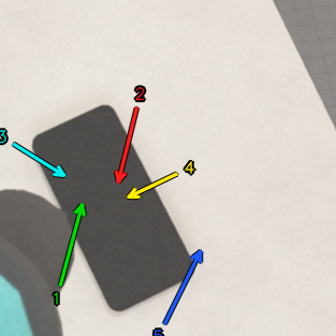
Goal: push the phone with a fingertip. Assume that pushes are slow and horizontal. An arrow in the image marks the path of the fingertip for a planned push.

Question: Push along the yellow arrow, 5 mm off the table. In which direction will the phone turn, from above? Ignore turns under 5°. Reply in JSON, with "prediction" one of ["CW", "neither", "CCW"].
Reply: {"prediction": "neither"}
